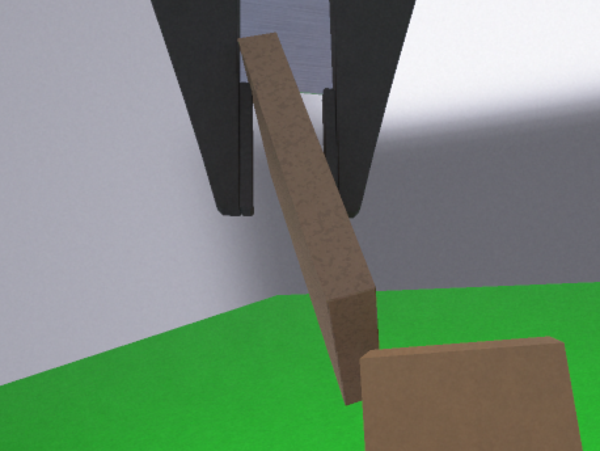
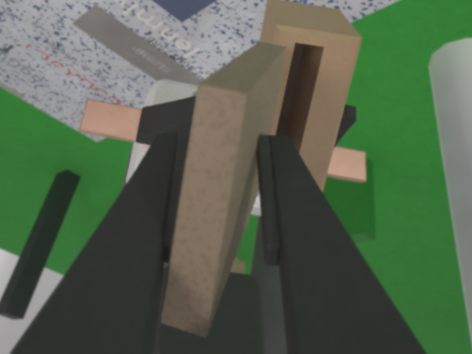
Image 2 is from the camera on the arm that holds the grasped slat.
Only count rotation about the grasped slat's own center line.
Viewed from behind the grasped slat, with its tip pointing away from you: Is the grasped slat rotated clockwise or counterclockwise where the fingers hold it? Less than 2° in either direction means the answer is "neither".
clockwise
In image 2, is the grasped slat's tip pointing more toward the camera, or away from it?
away
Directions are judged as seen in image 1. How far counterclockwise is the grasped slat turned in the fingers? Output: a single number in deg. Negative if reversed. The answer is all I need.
8.6
